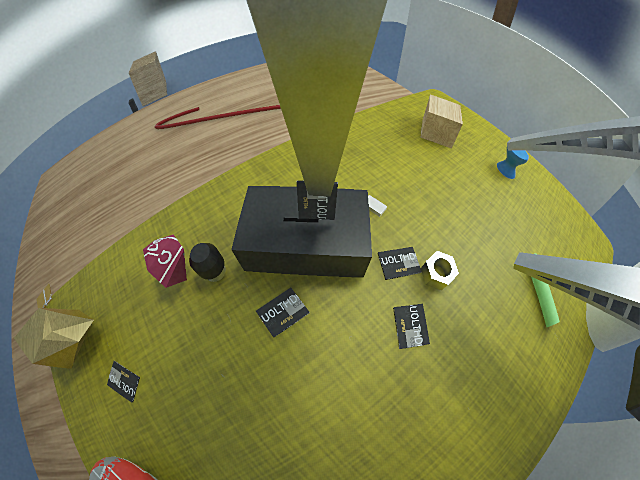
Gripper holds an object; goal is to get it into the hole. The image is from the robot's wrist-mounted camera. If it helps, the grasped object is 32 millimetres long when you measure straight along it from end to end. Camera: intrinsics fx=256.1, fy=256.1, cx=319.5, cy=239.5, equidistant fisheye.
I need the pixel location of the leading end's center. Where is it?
[316, 218]

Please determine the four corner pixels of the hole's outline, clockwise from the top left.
[283, 217], [318, 219], [318, 222], [283, 221]

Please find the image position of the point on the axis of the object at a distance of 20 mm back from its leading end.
[317, 196]

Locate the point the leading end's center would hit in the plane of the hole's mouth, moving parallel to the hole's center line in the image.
[316, 223]

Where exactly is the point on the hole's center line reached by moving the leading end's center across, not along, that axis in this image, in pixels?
[300, 214]

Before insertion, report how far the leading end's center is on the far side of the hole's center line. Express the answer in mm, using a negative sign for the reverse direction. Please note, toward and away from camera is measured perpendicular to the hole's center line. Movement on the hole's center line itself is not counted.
-4

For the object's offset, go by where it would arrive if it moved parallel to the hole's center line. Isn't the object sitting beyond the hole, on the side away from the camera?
No

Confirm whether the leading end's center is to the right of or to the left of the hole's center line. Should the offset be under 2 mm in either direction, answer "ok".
Right

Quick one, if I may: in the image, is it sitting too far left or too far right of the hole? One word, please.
right
